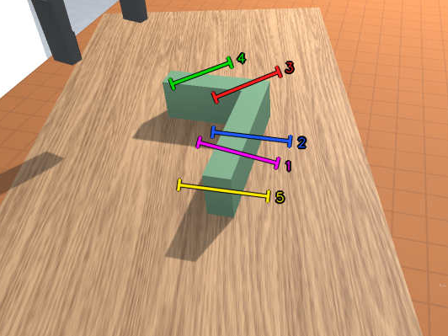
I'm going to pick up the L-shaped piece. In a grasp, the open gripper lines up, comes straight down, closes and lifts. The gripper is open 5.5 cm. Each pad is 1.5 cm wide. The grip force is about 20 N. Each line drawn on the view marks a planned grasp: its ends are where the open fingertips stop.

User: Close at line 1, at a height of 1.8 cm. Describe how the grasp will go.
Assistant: It's held firmly, and lifts cleanly.
